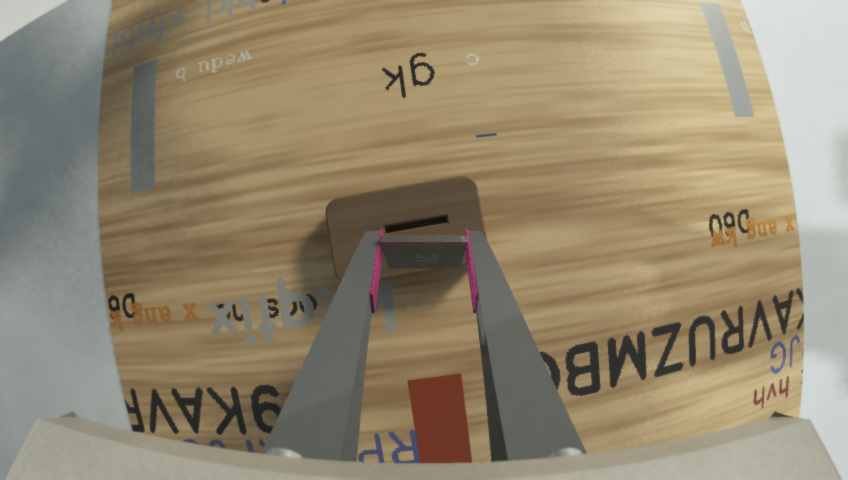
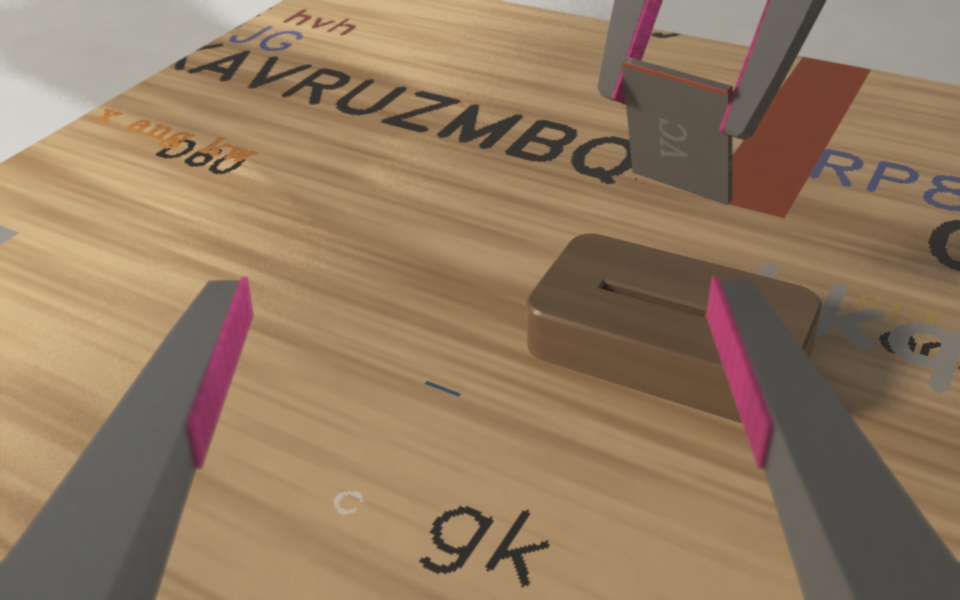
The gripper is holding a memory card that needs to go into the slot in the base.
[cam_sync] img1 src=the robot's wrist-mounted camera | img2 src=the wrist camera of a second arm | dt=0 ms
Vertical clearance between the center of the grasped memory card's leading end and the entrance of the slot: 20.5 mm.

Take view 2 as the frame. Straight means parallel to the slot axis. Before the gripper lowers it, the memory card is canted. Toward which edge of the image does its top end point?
Left
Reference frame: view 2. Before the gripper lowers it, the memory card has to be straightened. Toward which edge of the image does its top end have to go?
Right
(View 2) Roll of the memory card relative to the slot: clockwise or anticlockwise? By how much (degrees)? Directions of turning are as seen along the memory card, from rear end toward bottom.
Clockwise, 10°
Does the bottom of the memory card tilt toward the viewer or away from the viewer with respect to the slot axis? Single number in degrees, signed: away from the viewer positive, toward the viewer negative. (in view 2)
+13
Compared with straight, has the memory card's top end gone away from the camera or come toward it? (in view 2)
Toward
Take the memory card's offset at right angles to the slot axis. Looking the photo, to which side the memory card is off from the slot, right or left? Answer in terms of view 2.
Right
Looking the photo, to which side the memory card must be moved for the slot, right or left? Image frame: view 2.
Left
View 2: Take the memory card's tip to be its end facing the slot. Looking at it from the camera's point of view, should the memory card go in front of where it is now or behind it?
front
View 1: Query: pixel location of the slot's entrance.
(415, 224)
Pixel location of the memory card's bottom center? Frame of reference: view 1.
(424, 265)
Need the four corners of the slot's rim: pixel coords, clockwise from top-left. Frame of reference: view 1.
(384, 226), (446, 215), (447, 222), (385, 233)
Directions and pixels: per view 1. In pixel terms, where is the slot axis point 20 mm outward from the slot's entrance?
(414, 220)
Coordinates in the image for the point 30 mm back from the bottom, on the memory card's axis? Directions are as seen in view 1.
(423, 241)
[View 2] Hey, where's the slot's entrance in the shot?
(653, 297)
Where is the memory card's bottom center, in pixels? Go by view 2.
(681, 186)
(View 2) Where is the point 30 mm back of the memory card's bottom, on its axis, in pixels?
(676, 81)
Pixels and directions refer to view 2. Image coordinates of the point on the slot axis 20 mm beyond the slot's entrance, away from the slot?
(659, 225)
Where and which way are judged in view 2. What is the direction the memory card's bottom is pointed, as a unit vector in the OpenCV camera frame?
[0.19, 0.63, 0.76]
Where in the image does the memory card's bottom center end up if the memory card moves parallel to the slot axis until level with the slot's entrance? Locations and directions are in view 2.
(674, 259)
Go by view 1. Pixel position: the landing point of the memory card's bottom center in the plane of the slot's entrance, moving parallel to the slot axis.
(424, 264)
